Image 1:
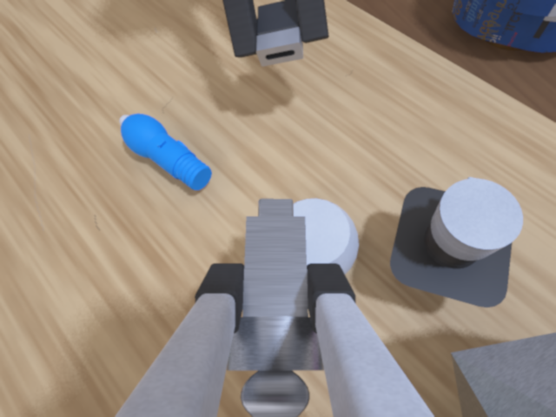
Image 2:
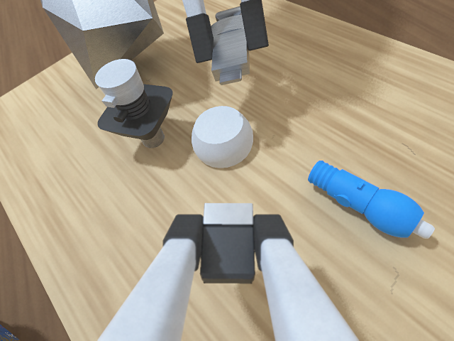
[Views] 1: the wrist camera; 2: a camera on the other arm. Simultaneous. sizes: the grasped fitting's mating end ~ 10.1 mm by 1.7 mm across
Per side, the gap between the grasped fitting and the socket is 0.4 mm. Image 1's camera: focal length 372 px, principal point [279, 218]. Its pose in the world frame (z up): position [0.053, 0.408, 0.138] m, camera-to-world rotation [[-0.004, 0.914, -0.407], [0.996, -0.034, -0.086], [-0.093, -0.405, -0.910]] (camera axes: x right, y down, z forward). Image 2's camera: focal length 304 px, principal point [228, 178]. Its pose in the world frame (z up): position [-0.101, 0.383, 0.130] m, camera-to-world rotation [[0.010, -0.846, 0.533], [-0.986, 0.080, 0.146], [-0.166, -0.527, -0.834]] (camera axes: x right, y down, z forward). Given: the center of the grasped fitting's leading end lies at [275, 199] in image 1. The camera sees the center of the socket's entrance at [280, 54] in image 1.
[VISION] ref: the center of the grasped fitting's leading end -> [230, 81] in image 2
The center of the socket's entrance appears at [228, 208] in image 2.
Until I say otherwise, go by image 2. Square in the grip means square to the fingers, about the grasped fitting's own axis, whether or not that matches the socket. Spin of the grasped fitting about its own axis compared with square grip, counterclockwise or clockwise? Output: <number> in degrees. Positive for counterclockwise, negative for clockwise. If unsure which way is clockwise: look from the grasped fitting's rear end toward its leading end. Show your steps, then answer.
Across its leading end, its midline runs from [220, 84] to [241, 79]
Square in the fingers, that would run from [220, 84] to [241, 79]
So it's rolled about 0°
So: 0
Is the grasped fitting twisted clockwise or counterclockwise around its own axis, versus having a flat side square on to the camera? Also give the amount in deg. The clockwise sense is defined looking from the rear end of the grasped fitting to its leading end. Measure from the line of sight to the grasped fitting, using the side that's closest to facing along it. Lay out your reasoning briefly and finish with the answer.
Across its leading end, its midline runs from [220, 84] to [241, 79]
Square to the camera, that would run from [219, 81] to [241, 81]
So it's rolled about 16° clockwise
So: Clockwise, 16°
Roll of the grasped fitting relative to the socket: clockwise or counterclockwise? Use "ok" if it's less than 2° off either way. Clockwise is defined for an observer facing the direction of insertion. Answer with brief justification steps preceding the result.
Across its leading end, its midline runs from [220, 84] to [241, 79]
Matched to the socket, that would run from [219, 81] to [241, 81]
So it's rolled about 15° clockwise
So: Clockwise
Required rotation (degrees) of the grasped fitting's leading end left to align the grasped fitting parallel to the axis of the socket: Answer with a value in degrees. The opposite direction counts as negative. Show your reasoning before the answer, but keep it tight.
Leading end at [230, 81]
50 mm back along its center line: [231, 19]
If it were straight, that would be at [231, 18]
The difference has a component of 0.1 px left
At about 1.9 px/mm, that's 0.1 / 1.9 = 0.1 mm
Its rear end leans asin(0.1 / 50) = 0° that way
So: 0
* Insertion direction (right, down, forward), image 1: [0.00, -0.92, 0.39]
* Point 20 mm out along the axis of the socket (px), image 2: [229, 160]
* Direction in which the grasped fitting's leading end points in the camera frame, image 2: [-0.01, 0.83, -0.55]
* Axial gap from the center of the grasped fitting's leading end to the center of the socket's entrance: 59.8 mm
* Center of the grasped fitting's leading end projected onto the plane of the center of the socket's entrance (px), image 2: [229, 203]
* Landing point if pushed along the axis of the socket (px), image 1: [276, 46]
